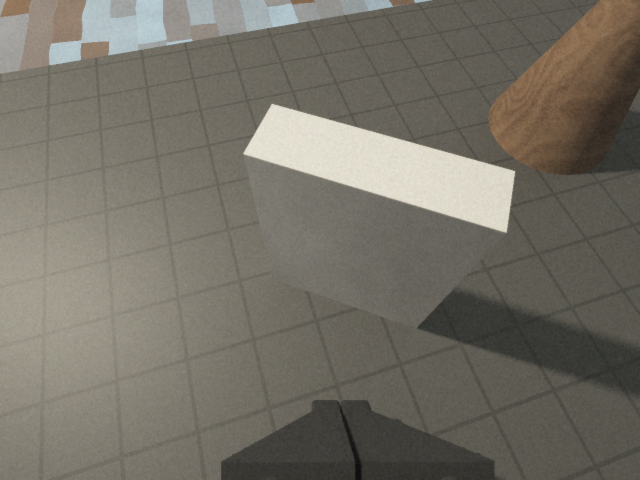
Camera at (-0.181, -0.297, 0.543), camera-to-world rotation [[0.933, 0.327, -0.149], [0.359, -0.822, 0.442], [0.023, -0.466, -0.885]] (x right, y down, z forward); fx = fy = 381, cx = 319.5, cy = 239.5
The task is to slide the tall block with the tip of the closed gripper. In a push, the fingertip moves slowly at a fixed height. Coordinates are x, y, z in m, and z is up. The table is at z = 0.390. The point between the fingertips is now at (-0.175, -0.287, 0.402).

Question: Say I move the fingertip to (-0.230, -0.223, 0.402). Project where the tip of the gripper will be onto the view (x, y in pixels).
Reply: (270, 214)

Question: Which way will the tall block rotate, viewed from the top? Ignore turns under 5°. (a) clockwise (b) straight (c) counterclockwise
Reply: a
